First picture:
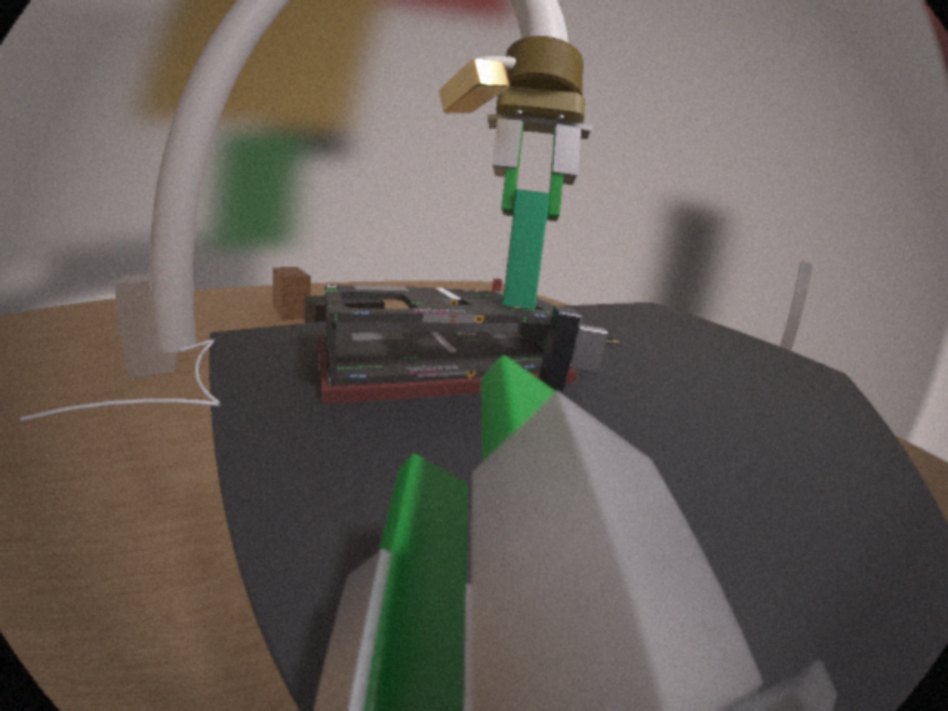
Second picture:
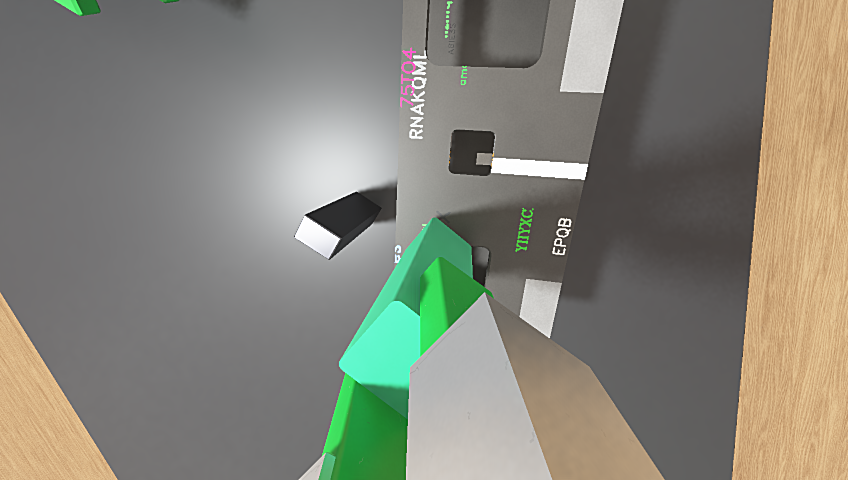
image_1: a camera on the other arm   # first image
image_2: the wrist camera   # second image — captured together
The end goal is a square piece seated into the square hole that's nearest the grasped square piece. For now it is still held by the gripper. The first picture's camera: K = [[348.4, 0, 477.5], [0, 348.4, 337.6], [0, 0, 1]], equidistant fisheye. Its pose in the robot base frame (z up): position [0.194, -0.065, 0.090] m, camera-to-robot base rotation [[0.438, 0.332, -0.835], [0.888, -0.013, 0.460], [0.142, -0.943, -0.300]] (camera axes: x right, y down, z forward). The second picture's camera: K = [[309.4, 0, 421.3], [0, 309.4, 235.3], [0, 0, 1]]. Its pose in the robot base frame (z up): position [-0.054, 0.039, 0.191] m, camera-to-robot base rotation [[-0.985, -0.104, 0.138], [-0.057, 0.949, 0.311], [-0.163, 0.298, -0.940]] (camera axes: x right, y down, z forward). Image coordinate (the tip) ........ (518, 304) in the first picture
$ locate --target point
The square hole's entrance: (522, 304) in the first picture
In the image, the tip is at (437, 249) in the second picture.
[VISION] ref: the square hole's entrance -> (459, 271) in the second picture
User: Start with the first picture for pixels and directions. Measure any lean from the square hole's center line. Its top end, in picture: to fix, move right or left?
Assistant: right
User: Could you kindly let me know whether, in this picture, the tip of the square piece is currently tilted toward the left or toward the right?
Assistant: The tip is tilted toward the right.
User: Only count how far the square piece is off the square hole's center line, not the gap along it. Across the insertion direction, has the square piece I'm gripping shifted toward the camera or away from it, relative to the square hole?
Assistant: It has shifted toward the camera.
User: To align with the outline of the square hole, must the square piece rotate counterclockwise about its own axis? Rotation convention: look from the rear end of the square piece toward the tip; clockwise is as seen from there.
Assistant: Yes
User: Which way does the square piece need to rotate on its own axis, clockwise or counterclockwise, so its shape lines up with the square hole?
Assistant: Counterclockwise
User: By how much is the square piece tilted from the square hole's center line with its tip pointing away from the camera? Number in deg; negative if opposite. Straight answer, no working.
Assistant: 0
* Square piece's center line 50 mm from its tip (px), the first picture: (526, 244)
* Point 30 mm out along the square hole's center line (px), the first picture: (528, 271)
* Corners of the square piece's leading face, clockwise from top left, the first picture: (504, 299), (534, 303), (534, 309), (501, 304)
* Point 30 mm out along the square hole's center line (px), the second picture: (456, 297)
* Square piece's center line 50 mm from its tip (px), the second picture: (426, 290)
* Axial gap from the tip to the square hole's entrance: 3.1 mm
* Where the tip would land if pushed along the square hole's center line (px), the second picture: (438, 247)
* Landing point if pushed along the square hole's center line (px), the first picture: (518, 307)
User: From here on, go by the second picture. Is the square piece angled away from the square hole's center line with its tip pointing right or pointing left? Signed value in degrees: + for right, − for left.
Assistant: -1
